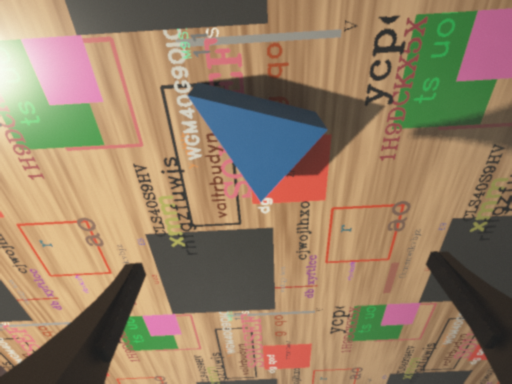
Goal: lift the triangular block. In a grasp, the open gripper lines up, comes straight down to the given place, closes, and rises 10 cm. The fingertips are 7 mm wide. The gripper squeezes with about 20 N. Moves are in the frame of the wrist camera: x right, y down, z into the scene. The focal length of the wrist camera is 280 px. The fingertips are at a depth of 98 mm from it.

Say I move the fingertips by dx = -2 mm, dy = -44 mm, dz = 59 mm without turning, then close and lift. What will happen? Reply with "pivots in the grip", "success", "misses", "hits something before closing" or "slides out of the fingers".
misses

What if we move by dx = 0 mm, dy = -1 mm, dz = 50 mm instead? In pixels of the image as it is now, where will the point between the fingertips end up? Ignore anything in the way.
(275, 237)

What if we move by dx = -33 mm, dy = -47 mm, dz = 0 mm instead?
(192, 127)

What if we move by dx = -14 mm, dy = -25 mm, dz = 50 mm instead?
(248, 192)

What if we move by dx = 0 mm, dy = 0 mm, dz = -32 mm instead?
(300, 297)

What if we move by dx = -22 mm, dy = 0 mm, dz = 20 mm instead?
(228, 250)

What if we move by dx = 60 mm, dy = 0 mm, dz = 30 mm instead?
(409, 246)

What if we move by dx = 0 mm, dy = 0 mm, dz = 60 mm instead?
(274, 236)

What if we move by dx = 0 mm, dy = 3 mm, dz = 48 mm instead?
(275, 245)
